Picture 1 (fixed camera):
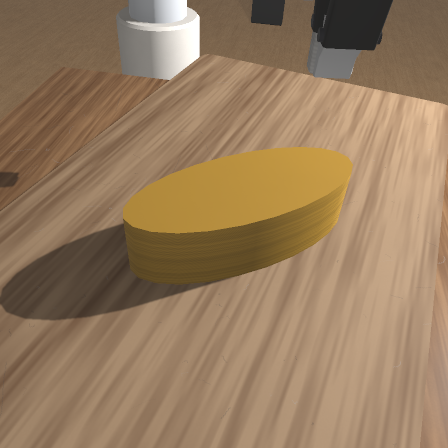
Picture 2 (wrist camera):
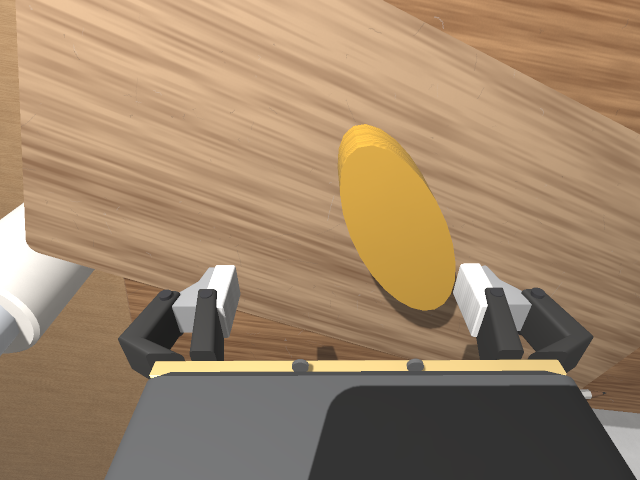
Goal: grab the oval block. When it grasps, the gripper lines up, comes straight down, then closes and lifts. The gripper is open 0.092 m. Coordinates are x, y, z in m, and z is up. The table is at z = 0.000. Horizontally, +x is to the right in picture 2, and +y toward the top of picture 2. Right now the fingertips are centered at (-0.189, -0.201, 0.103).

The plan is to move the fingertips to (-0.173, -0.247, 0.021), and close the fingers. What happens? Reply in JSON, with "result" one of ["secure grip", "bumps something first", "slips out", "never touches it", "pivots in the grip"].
{"result": "bumps something first"}

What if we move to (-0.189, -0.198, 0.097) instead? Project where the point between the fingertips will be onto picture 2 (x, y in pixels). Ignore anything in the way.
(346, 266)

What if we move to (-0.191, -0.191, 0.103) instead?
(343, 260)

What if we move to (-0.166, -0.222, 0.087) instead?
(391, 291)

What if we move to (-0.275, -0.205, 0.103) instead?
(148, 286)

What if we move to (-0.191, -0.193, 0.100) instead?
(343, 260)

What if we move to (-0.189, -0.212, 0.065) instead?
(341, 247)

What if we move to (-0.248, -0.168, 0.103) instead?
(192, 212)

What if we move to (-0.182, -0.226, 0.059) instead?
(353, 262)
